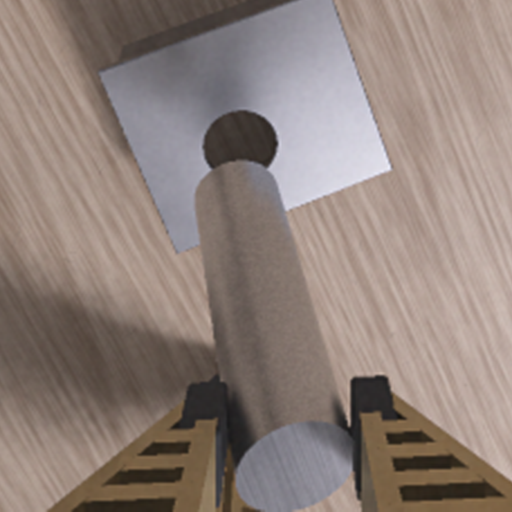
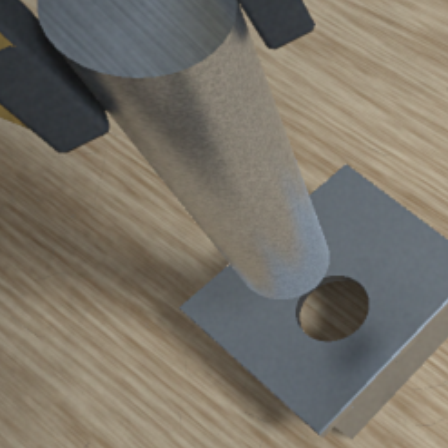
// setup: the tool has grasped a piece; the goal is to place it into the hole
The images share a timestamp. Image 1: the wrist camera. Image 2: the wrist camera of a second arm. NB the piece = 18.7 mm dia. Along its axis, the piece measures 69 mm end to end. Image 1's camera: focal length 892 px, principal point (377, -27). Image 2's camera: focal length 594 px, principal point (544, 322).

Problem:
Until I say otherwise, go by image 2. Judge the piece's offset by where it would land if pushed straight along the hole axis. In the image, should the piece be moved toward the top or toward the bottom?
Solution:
Top
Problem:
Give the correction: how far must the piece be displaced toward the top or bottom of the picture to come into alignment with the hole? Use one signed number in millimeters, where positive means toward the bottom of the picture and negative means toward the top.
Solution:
-1.1 mm
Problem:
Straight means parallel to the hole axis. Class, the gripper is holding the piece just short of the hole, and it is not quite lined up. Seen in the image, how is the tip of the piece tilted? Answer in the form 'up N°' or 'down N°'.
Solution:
up 6°
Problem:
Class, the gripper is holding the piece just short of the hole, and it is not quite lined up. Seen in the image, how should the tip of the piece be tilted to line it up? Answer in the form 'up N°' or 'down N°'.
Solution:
down 6°
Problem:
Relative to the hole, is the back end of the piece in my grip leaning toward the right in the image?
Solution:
Yes
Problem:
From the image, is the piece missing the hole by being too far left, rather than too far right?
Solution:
Yes
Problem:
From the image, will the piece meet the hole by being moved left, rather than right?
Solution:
No
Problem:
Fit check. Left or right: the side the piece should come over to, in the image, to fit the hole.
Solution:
Right
